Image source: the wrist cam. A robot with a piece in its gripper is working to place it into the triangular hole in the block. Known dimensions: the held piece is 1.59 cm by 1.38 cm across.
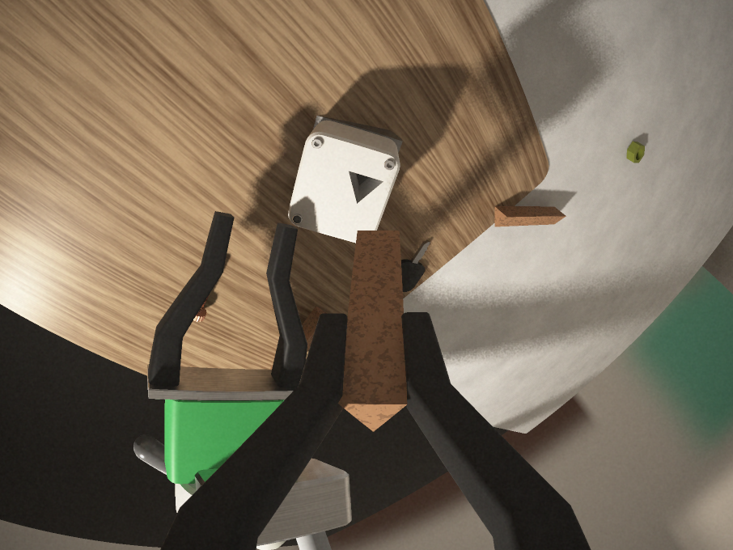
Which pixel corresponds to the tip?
[378, 240]
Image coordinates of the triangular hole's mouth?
[363, 185]
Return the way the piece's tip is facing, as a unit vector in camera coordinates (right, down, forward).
[0.04, -0.61, 0.79]
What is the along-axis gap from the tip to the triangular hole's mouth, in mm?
41 mm
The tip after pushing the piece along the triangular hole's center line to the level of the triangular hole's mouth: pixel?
[378, 198]
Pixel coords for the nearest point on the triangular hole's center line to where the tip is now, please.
[359, 224]
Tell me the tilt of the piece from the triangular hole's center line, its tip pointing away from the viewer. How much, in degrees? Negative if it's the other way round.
-4
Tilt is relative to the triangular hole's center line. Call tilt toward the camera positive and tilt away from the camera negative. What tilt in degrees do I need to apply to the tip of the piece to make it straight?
-4°
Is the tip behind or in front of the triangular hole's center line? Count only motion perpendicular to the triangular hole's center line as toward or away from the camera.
behind
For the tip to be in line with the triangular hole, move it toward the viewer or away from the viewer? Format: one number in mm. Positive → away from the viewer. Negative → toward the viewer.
-6
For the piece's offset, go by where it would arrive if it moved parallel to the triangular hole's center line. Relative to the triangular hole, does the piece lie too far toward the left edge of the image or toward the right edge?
It lies too far toward the right edge.
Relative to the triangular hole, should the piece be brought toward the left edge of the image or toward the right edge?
It should be brought toward the left edge.
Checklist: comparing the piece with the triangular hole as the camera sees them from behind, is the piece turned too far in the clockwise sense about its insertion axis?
No
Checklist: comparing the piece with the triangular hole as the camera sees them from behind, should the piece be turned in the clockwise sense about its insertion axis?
Yes
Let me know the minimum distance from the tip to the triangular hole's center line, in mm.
10 mm
